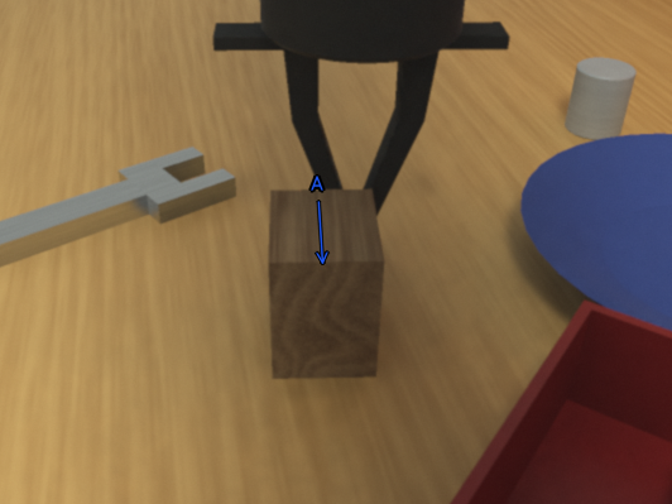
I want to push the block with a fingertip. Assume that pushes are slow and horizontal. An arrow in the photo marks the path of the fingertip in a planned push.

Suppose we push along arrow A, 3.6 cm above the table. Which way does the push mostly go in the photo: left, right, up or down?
down

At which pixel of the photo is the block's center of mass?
(322, 282)

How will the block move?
It slides along with almost no turn.
